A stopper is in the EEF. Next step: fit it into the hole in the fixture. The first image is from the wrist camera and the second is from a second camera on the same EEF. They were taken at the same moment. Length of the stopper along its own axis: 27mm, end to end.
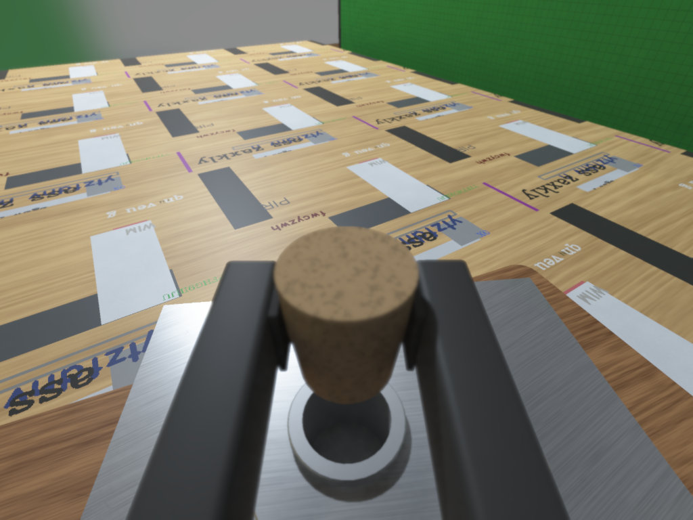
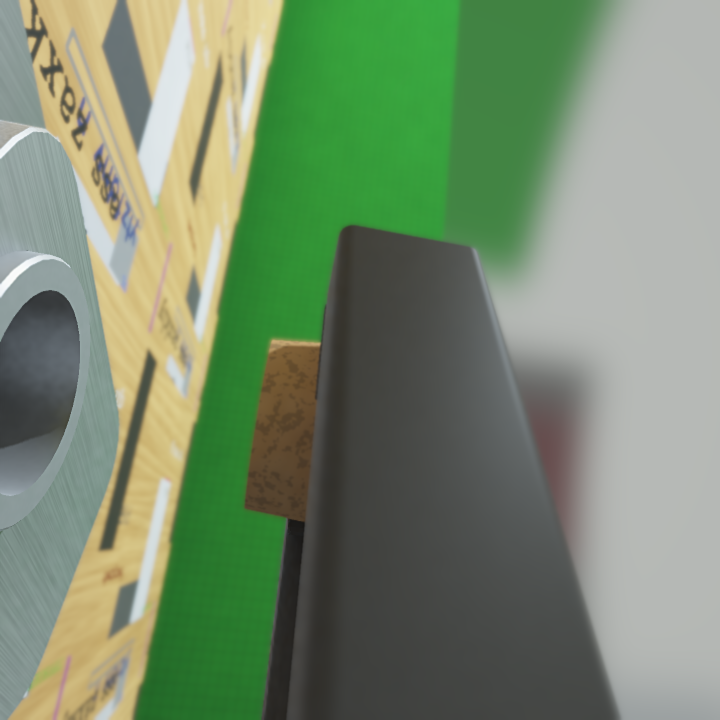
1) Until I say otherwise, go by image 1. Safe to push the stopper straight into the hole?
Yes. It's lined up and straight, so slide it straight in.
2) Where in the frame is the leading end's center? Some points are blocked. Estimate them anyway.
(346, 359)
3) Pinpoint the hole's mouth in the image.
(346, 416)
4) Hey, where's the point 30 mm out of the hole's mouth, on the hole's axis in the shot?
(346, 347)
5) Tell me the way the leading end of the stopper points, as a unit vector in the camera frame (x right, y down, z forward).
[0.00, 0.76, 0.65]
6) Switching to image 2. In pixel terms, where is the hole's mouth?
(38, 391)
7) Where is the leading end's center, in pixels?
(259, 422)
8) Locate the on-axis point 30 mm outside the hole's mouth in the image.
(293, 426)
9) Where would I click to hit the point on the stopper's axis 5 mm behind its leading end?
(299, 427)
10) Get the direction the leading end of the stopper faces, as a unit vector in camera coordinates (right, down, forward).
[-0.98, -0.15, -0.14]
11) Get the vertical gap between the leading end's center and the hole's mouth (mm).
25.8
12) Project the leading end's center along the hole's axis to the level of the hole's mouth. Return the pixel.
(38, 392)
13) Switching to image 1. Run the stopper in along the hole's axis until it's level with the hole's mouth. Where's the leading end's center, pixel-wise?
(346, 417)
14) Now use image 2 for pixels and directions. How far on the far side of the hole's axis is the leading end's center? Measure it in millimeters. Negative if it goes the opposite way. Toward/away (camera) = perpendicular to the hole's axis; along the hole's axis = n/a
-0.1
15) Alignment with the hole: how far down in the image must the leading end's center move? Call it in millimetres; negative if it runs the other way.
-0.1
